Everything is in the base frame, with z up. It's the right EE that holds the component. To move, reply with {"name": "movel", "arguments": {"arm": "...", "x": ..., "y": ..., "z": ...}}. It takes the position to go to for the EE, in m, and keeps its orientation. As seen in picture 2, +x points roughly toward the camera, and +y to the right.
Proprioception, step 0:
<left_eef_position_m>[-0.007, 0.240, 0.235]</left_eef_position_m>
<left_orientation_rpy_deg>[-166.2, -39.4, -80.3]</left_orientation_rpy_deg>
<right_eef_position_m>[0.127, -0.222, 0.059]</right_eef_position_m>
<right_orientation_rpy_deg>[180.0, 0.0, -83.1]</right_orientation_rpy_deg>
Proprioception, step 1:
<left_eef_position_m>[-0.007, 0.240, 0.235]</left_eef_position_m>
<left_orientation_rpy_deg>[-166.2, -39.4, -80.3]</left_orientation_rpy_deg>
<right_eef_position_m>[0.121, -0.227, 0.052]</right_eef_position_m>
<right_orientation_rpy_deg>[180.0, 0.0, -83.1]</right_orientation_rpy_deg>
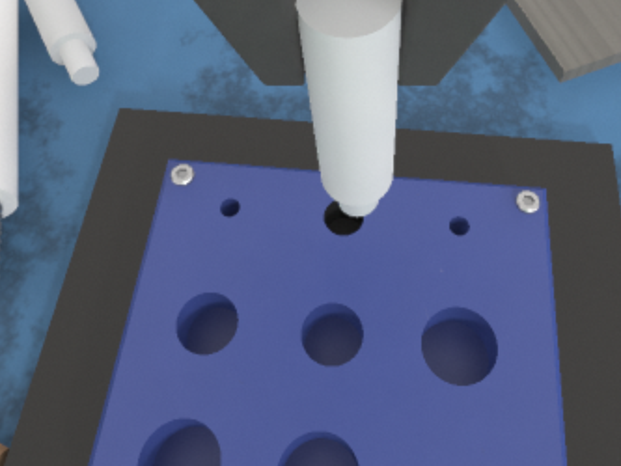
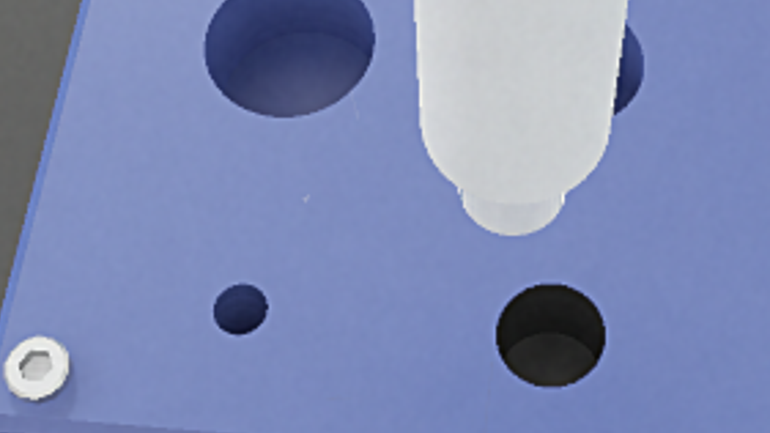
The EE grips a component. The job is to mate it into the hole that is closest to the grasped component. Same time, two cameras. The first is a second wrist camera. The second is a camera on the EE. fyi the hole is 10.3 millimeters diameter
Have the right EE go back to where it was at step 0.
{"name": "movel", "arguments": {"arm": "right", "x": 0.127, "y": -0.222, "z": 0.059}}
